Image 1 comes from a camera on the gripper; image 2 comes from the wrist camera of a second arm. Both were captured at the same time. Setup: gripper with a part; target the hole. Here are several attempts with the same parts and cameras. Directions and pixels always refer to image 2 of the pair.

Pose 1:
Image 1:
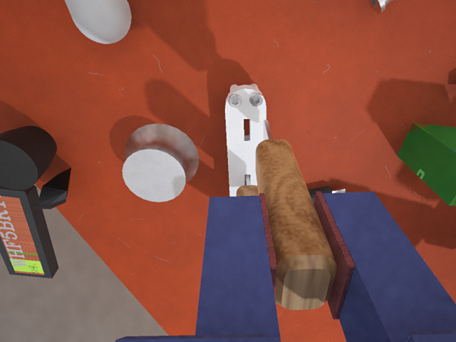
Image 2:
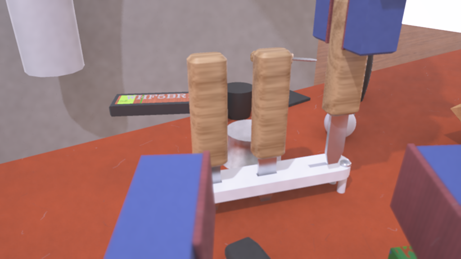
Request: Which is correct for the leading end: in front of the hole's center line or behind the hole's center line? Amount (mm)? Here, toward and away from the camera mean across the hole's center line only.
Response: 4.6 mm in front

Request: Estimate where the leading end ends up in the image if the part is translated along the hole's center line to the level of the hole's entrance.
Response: [331, 170]

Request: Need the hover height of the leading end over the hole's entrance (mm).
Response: 5.3

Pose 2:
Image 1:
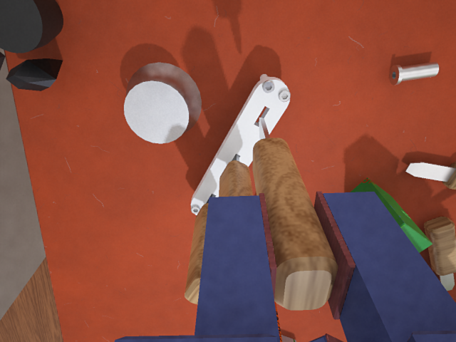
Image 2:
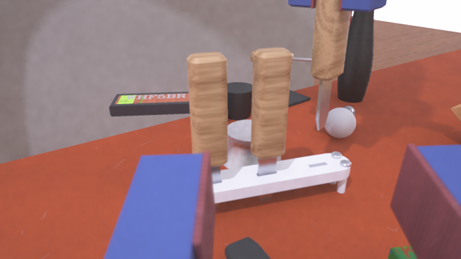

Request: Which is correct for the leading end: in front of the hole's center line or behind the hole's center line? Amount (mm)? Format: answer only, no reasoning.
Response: 5.6 mm behind

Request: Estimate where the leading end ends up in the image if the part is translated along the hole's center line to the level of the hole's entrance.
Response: [317, 160]

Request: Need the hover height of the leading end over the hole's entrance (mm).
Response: 22.8

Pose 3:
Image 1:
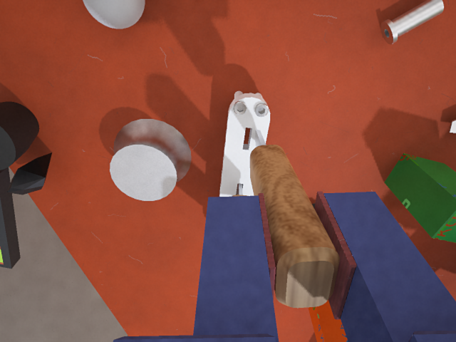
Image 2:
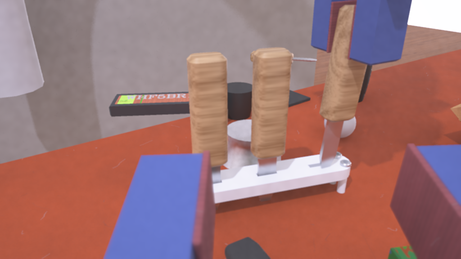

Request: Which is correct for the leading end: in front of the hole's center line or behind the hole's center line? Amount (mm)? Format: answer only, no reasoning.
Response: 2.1 mm in front

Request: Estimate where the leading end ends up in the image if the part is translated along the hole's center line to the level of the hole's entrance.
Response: [325, 167]

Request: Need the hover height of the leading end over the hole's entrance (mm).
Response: 0.3

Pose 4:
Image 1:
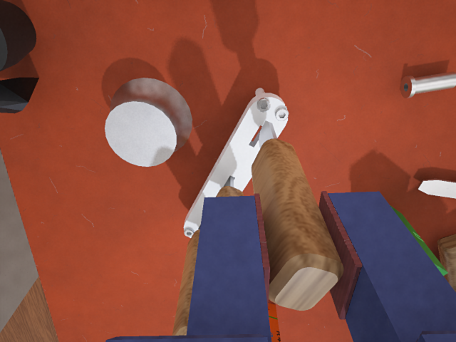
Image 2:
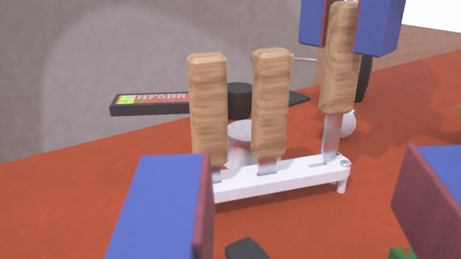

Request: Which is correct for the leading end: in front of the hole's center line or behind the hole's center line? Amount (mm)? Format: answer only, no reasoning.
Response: 4.3 mm behind

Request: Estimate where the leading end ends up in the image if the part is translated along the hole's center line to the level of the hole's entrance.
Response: [327, 162]

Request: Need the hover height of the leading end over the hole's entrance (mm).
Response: 1.7
